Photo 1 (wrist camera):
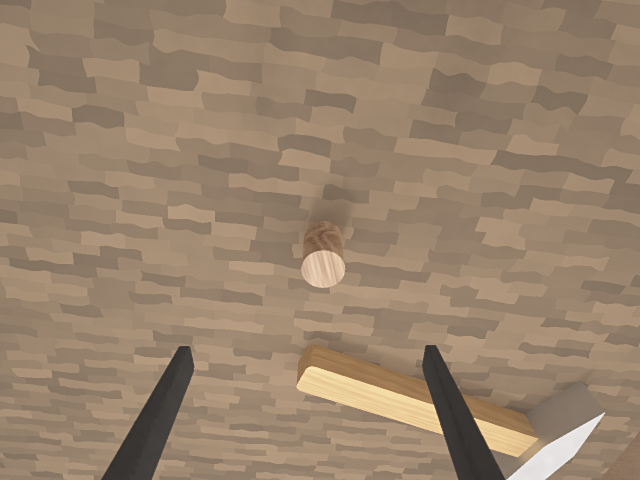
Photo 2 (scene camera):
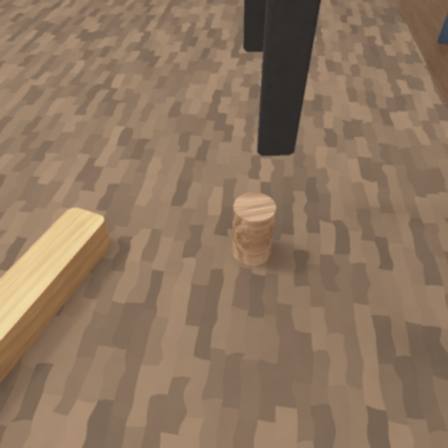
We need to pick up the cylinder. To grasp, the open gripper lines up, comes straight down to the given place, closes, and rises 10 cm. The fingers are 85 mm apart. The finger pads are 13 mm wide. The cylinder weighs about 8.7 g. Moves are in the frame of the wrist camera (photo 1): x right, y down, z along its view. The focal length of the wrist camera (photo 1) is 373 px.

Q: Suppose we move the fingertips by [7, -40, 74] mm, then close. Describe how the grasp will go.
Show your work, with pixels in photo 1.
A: Open fingertips: [248, 245] and [398, 244]
Their height above the table: 14 mm
Way in: clear.
The fingers overlap it by 22 mm from their tips.
Width at the pads: 21 mm
Once gripped, the pads press on it head-on.
Weight: about 8.7 g
Center of mass: [322, 252], 3 mm horizontally from the middle of where it's gripped
The pads can hold that.
Answer: It's held firmly, and lifts cleanly.
